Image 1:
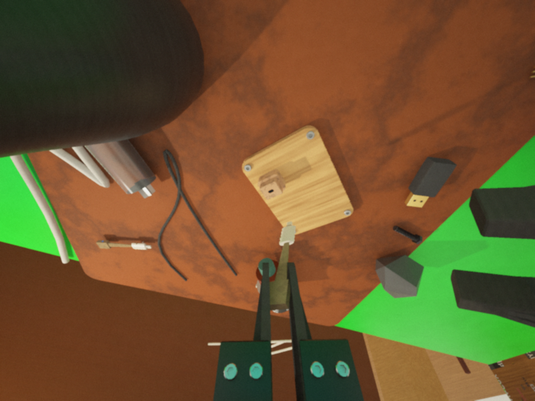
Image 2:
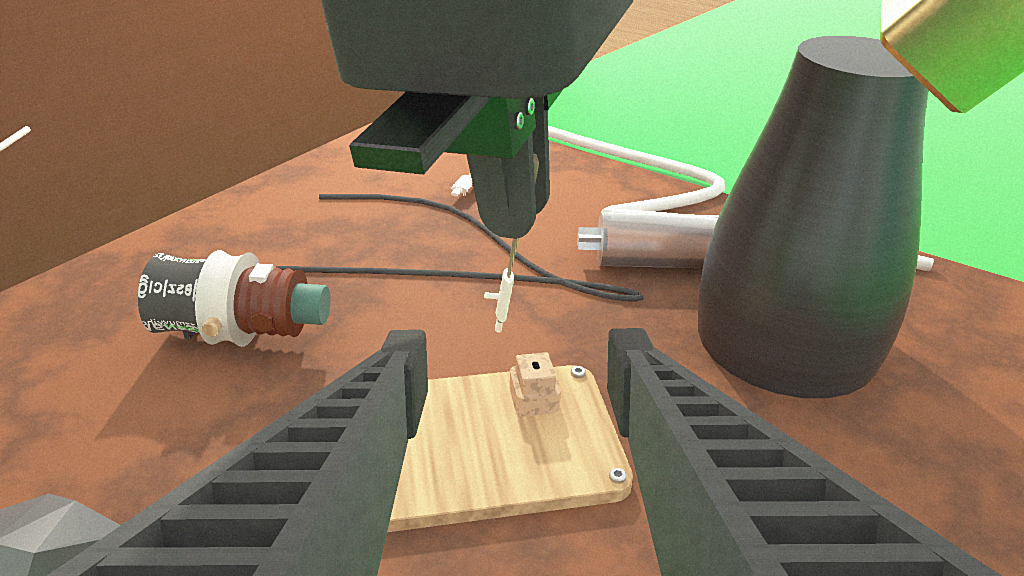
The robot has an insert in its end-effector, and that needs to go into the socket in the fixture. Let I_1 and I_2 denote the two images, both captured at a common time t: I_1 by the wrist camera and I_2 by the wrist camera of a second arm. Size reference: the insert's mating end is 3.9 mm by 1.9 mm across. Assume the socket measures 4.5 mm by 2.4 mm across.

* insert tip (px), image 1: (289, 222)
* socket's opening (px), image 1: (271, 191)
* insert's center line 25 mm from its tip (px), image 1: (285, 249)
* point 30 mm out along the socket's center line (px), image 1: (267, 218)
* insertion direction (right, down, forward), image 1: [0.08, -0.58, 0.81]
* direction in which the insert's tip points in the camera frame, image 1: [0.19, -0.48, 0.86]
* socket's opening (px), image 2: (535, 365)
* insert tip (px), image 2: (498, 329)
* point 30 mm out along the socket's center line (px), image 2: (539, 294)
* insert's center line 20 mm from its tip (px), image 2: (508, 275)
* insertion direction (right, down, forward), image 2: [-0.02, 0.83, 0.56]
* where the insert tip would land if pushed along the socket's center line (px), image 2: (497, 383)
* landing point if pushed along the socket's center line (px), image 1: (289, 201)
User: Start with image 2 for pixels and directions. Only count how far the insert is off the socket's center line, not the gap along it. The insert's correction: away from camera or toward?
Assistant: Away from the camera.
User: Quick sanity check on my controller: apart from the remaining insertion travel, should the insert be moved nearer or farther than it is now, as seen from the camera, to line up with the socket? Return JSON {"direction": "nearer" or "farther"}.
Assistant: {"direction": "farther"}
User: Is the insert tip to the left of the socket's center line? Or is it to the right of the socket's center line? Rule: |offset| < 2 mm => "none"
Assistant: left
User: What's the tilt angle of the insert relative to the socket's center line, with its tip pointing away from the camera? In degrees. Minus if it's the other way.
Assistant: -4
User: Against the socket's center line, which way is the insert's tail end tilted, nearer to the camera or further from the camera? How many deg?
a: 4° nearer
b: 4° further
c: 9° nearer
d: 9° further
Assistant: b
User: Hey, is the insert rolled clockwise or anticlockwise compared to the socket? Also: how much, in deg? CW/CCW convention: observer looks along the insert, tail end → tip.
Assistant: Can't tell exactly from this view: probably between 19° clockwise and 13° anticlockwise. I'd look again from closer, or from another side.
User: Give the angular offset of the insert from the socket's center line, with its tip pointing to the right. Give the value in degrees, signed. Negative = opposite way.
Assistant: -8
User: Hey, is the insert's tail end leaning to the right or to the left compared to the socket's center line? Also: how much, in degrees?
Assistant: 8° right
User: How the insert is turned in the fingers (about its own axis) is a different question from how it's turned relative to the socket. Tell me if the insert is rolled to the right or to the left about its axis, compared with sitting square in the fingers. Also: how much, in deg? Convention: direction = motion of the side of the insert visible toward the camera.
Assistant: Hard to tell from this view: somewhere between 4° right and 36° right. I'd look again from closer, or from another side.
